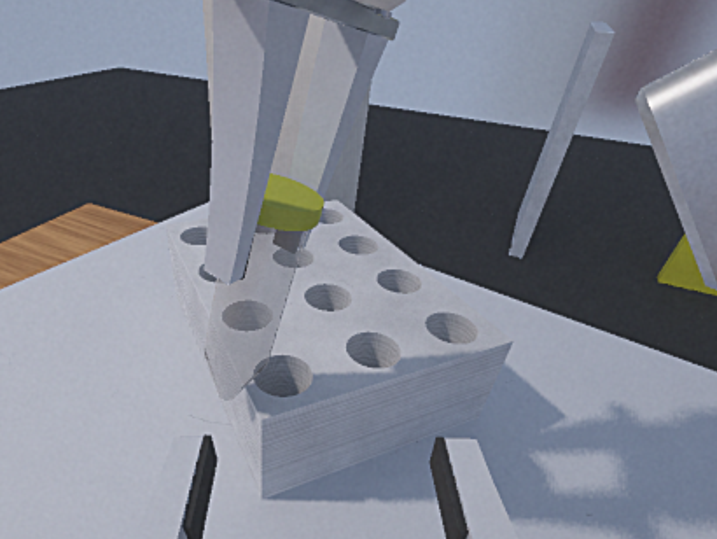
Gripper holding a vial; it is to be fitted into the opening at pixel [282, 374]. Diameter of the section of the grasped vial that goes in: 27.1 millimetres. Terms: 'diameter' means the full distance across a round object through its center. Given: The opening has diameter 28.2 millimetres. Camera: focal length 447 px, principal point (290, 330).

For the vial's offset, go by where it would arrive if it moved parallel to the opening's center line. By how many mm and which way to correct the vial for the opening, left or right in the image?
25.9 mm right
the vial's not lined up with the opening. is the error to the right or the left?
to the left
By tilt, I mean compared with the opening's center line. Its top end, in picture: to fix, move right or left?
left
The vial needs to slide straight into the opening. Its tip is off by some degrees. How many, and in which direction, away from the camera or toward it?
2 degrees, toward the camera.
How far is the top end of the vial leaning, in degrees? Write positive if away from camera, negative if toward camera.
+2°
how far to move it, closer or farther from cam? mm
farther, 12.9 mm
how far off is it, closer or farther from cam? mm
closer, 12.9 mm
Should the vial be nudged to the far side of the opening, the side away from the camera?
Yes
